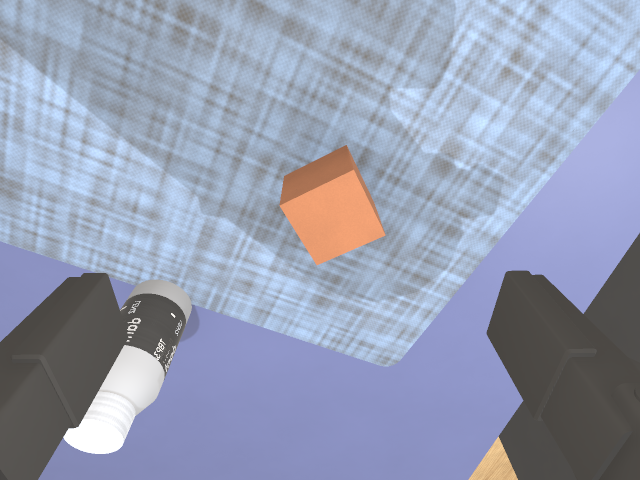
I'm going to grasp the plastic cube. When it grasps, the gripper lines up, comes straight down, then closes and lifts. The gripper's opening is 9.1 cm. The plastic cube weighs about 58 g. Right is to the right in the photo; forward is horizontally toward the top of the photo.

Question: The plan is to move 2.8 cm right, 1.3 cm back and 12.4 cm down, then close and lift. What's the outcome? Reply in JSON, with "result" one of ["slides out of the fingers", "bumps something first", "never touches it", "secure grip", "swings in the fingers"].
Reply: {"result": "secure grip"}
